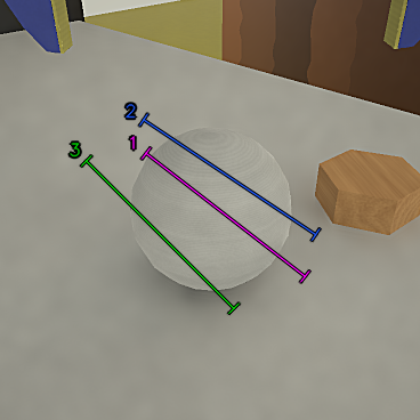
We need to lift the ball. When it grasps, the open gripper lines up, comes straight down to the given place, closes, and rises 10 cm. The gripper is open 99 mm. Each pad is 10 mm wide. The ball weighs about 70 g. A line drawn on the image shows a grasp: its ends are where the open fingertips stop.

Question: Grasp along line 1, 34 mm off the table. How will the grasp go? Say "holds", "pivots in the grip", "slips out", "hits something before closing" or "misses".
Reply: holds
